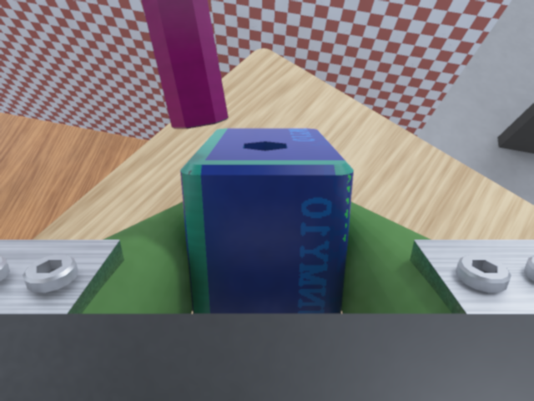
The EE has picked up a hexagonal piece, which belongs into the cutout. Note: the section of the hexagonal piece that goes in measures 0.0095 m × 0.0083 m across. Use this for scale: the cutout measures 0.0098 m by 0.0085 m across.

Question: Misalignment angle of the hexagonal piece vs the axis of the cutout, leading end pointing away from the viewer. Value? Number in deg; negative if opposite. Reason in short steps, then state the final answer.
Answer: If it were straight, the hexagonal piece would be seen about 82° from end-on
It's seen about 84° from end-on
Its back end leans 84 - 82 = 2° away from the viewer, so its leading end points toward the viewer
=> -2
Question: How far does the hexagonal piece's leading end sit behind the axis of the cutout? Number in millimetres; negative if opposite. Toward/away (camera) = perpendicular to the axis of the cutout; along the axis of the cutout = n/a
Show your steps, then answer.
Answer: Leading end at (200, 124), cutout at (265, 145)
Gap along the axis ≈ 5.3 mm
Pushed straight in, it lands at (202, 155)
Its miss has a component of 8.9 px toward the viewer
Scale that way ≈ 1.13 px/mm
Offset = 8.9 / 1.13 = 7.9 mm
=> -7.9
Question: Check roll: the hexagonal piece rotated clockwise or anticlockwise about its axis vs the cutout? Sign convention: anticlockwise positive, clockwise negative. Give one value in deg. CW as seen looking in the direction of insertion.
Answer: -19
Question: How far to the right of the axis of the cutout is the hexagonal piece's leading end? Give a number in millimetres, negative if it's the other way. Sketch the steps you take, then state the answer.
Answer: Leading end at (200, 124), cutout at (265, 145)
Gap along the axis ≈ 5.3 mm
Pushed straight in, it lands at (202, 155)
Its miss has a component of 62.3 px to the left
Scale that way ≈ 5.46 px/mm
Offset = 62.3 / 5.46 = 11.4 mm
=> -11.4
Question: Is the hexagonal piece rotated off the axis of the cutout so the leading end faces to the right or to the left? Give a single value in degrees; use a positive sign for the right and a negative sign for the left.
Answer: 8
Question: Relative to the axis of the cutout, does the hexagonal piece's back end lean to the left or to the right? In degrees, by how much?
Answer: 8° left
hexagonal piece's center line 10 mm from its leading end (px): (187, 60)
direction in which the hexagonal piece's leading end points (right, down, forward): [0.15, 0.93, 0.33]
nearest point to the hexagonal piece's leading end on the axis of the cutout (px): (265, 117)
